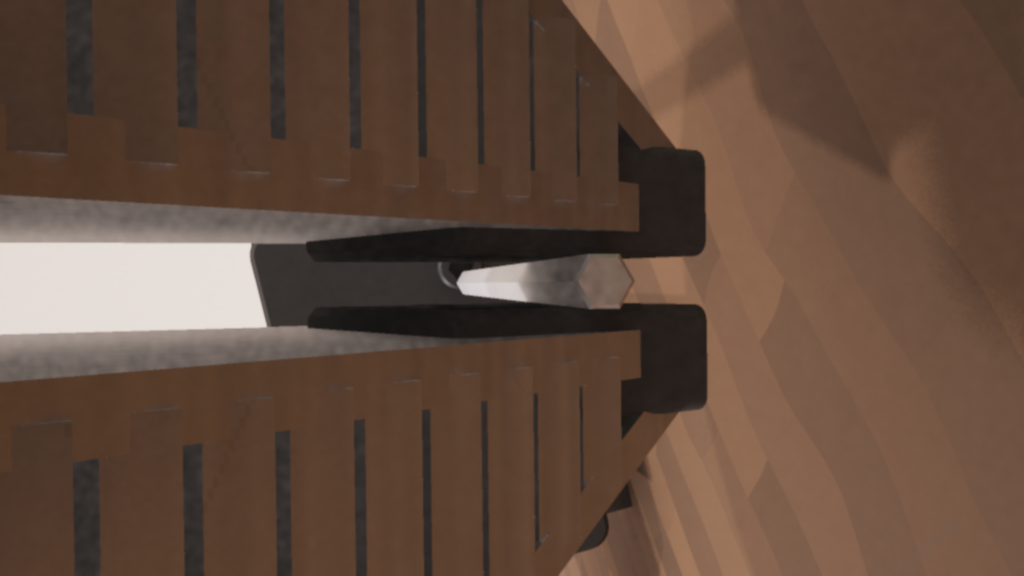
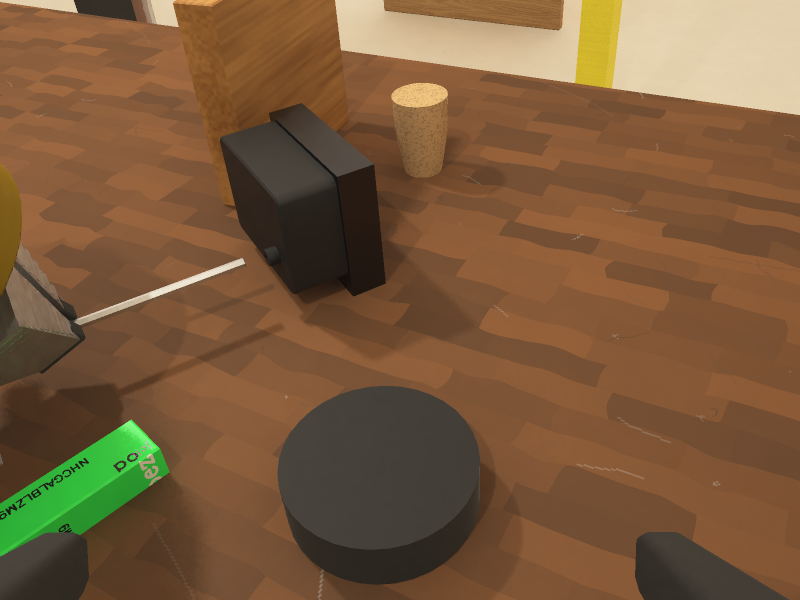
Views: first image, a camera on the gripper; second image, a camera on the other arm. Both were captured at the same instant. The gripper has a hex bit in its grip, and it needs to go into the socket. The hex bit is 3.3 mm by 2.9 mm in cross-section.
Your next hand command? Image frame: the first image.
Turn the hex bit 12.9 degrees counterclockwise, as seen from its back end. Shift the hex bit 2.2 mm up in the image. Then push it straight in.
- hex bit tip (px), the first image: x=469, y=282
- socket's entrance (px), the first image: x=461, y=266
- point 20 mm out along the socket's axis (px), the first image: x=475, y=264
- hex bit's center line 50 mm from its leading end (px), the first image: x=525, y=282
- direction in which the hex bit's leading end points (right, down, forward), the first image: [-0.13, -0.01, 0.99]
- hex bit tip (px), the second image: x=244, y=262
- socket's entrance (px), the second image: x=266, y=258
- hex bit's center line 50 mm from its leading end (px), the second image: x=99, y=316
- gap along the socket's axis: 7.4 mm
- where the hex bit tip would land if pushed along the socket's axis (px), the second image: x=264, y=254
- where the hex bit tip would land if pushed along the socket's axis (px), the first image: x=464, y=282
